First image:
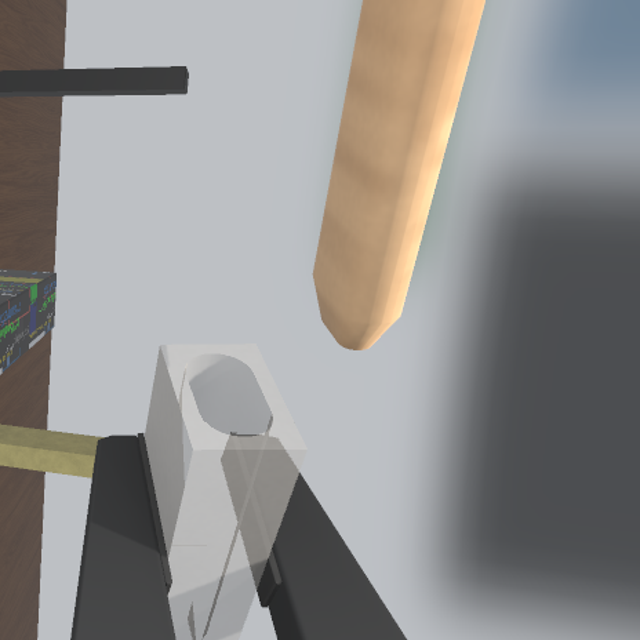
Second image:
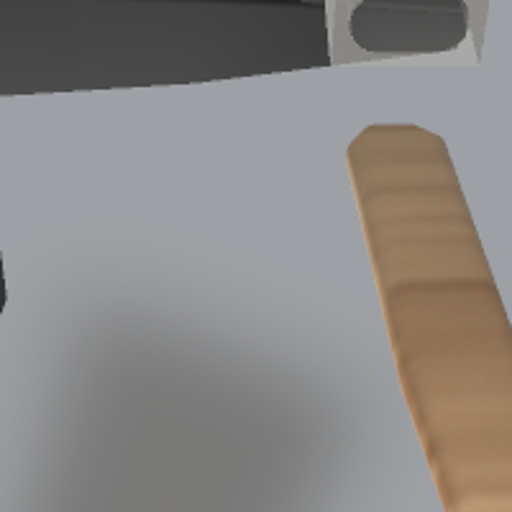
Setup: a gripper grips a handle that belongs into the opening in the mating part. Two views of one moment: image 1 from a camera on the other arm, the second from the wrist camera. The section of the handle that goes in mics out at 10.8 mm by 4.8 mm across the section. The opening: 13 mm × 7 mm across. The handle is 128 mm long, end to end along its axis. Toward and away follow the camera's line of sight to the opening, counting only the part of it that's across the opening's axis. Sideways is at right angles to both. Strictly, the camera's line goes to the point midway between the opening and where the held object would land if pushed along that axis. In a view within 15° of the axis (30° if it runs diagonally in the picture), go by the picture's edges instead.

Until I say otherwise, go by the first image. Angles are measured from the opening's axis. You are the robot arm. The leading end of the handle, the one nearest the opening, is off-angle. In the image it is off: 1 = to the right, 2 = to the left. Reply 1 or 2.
1
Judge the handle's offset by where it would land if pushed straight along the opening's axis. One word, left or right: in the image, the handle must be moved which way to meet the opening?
left
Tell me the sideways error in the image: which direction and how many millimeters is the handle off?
Right, 8.5 mm
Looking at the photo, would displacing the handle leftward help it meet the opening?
Yes
